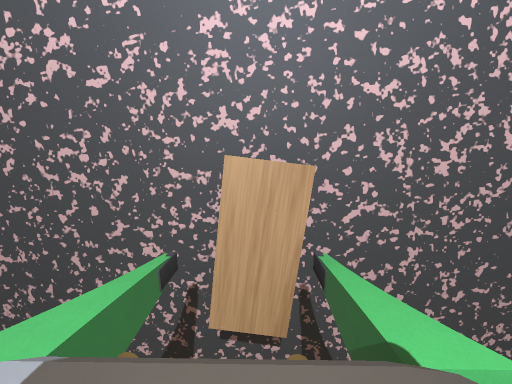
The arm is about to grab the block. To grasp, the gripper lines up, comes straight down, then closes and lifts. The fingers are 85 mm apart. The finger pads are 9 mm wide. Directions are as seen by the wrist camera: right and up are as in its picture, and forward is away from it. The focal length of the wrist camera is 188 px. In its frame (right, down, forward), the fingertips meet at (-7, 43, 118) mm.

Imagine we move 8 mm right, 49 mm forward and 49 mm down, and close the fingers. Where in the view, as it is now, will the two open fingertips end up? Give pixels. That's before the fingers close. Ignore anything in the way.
(209, 295) and (305, 296)

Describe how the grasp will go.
It's held firmly, and lifts cleanly.
